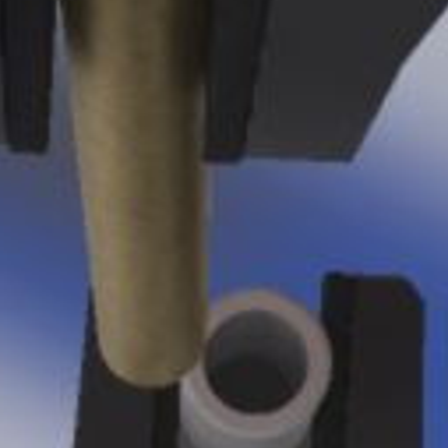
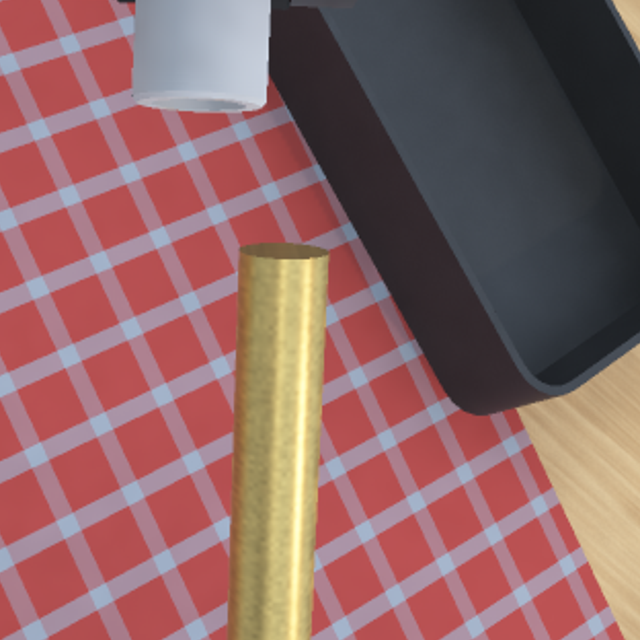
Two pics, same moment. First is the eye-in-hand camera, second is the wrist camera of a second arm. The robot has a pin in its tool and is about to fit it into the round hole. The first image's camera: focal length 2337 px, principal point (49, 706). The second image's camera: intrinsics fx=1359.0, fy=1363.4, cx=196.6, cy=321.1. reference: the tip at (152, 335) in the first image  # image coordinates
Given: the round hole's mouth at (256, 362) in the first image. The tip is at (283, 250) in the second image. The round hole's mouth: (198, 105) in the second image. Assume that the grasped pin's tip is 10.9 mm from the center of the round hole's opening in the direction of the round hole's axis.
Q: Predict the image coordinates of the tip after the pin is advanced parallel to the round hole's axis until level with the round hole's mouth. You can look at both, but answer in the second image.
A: (290, 108)
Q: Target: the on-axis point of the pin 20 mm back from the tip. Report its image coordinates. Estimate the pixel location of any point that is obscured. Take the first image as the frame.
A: (146, 213)
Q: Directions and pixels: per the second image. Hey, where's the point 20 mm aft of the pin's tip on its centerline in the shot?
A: (274, 495)
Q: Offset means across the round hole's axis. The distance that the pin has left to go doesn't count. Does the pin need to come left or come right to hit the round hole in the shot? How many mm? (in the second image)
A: Left, 7 mm
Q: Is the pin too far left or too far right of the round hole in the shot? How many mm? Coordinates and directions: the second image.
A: Right, 7 mm
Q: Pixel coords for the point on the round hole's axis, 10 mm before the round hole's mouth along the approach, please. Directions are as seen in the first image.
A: (261, 340)
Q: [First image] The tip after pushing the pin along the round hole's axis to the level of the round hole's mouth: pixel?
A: (154, 359)
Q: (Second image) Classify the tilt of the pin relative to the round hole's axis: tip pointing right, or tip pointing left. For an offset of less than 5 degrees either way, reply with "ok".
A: ok
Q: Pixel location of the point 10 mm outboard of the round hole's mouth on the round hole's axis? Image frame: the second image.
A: (193, 235)
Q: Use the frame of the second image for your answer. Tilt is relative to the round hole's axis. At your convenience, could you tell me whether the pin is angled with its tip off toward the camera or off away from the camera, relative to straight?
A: Toward
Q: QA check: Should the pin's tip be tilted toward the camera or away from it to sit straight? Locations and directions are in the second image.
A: The tip should be tilted 11° away from the camera.
